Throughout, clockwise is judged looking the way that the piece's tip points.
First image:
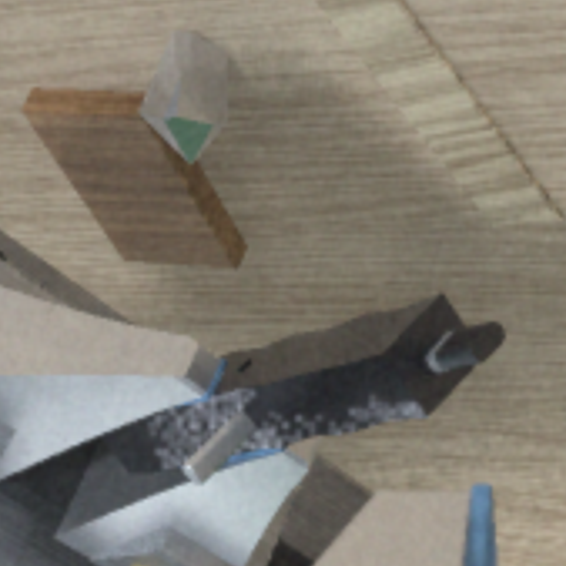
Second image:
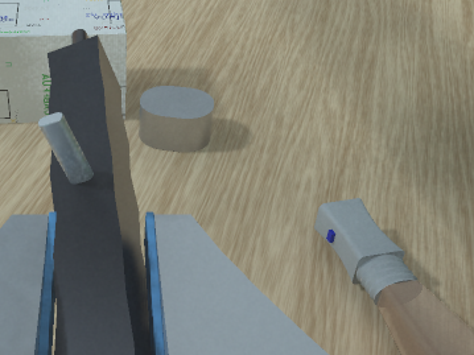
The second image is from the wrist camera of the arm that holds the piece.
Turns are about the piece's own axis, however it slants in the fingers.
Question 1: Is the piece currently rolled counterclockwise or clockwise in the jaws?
counterclockwise

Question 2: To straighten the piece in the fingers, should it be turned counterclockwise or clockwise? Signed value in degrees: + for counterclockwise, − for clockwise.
-20
